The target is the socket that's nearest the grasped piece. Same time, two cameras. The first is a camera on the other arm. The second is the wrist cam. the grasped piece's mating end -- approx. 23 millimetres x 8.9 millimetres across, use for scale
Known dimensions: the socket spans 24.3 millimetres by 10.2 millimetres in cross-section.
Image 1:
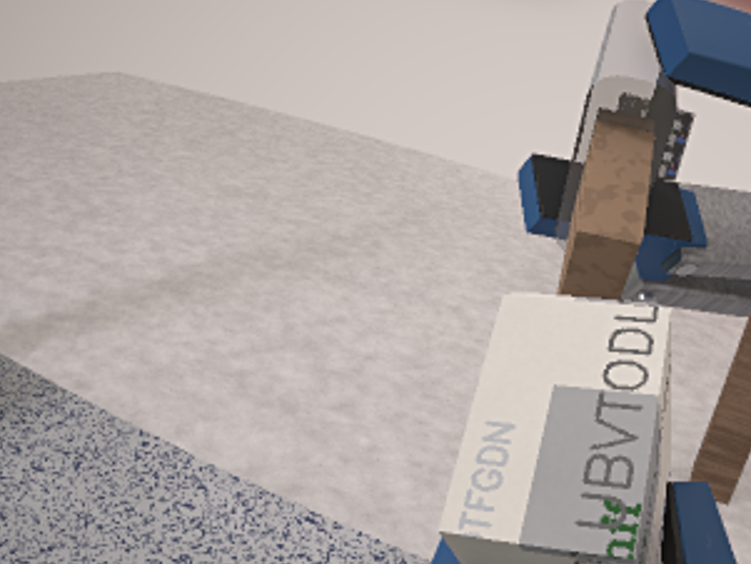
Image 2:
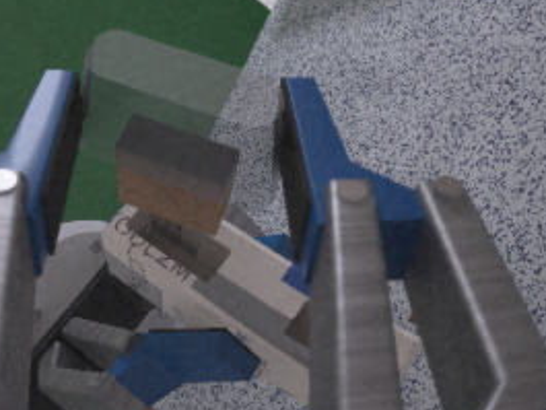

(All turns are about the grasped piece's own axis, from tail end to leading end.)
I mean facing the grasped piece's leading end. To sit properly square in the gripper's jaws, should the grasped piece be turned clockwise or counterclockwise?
Clockwise
